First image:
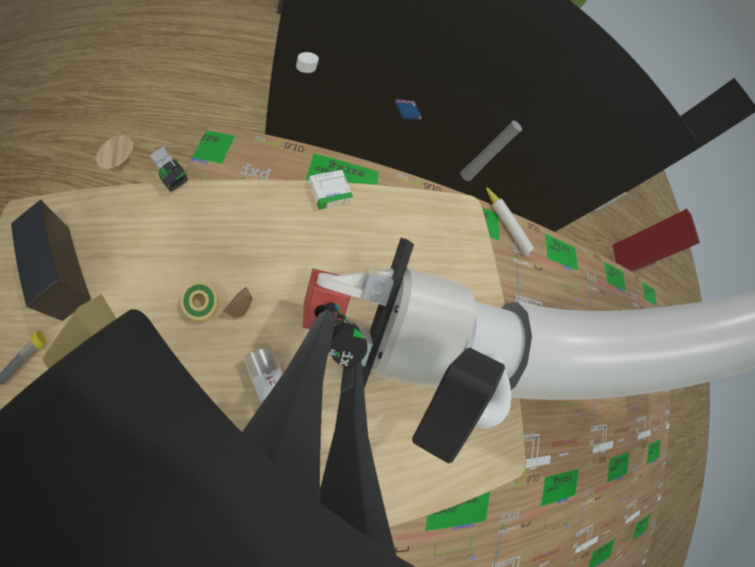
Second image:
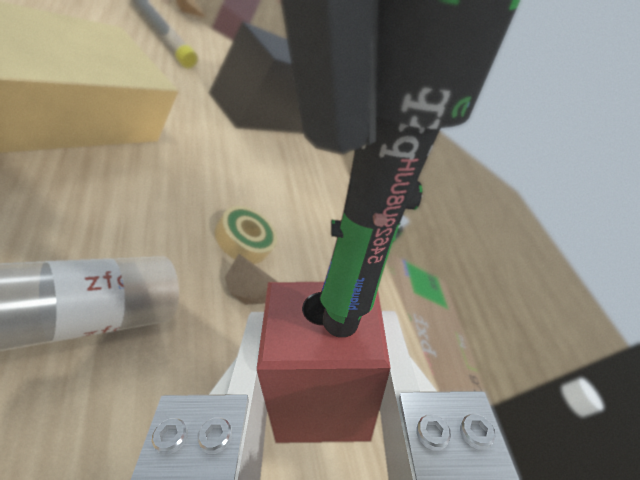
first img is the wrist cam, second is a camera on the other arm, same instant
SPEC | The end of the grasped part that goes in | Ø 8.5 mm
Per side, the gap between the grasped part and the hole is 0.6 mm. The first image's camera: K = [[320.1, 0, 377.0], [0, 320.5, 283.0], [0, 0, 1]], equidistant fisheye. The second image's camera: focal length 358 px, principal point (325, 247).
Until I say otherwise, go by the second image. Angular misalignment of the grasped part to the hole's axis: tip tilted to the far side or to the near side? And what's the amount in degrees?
Far side, 0.6°
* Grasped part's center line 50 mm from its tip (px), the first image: (342, 334)
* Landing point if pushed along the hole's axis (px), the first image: (330, 308)
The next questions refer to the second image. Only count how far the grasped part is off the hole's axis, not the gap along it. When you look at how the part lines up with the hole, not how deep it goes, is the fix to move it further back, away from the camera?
Yes
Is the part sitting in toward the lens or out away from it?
in
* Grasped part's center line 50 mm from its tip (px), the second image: (400, 119)
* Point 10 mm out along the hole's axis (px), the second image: (322, 281)
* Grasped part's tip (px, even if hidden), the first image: (330, 308)
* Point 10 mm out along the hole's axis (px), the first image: (322, 318)
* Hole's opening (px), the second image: (322, 307)
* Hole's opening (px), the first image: (322, 312)
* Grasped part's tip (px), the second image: (340, 322)
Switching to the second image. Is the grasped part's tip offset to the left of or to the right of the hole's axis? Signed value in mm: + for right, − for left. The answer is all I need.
4.2
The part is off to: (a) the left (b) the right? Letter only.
b
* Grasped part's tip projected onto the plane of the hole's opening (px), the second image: (340, 324)
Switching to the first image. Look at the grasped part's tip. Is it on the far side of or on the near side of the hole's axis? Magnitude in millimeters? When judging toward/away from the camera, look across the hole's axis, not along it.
Near side, 2.0 mm
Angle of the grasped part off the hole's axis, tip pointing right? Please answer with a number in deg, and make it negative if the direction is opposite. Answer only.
-3.7
